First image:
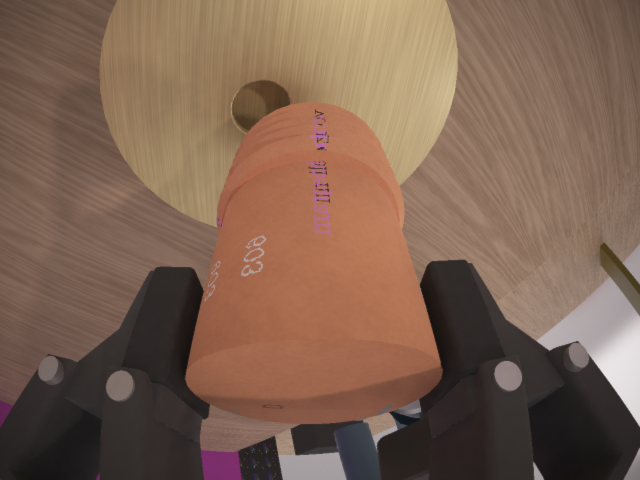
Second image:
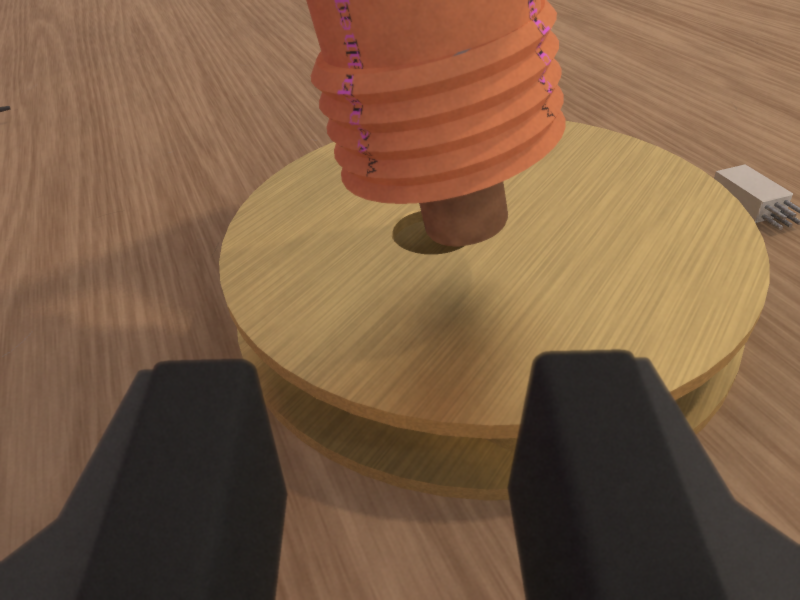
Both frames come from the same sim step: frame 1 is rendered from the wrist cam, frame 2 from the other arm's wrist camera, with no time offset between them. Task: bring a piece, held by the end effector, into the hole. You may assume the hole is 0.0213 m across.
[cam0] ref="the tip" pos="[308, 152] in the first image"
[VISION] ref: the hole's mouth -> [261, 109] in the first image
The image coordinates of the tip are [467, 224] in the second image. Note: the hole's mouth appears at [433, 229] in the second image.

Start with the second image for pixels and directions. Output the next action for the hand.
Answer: Swing the piece's back end 10° right and 3° toward the camera, pivoting on its tip. Shift the piece 8.1 mm left and 17.6 mm away from the camera. Then guide it straight in.

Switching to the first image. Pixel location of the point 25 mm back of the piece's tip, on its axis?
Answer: [309, 194]

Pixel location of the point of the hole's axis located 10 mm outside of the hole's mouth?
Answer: [263, 118]

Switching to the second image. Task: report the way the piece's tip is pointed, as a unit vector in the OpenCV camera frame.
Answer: [0.23, 0.79, 0.57]

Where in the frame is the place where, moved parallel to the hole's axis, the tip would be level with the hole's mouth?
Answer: [466, 270]

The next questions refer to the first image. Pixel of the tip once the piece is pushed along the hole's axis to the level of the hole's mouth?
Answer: [302, 138]

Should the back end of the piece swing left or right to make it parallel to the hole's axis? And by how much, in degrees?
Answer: 10° right
